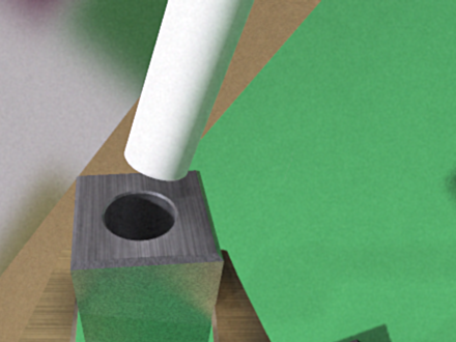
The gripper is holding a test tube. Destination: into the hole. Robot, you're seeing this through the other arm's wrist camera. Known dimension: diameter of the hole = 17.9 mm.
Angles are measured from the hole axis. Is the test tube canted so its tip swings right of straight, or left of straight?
Left
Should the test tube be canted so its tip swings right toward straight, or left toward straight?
Right
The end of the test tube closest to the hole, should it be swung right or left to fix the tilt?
It should be swung right.
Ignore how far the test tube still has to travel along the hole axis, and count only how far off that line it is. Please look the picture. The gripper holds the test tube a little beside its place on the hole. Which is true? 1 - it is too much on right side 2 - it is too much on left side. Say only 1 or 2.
1
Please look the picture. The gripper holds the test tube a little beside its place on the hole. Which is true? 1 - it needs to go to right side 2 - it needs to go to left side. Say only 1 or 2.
2
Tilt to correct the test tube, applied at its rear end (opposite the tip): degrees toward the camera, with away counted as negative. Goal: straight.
12°
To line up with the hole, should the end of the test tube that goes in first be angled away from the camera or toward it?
away
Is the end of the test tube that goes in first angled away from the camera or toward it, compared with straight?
toward
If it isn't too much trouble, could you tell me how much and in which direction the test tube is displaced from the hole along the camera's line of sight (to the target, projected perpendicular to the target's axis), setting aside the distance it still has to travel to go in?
14.0 mm away from the camera
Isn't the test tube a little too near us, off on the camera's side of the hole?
No
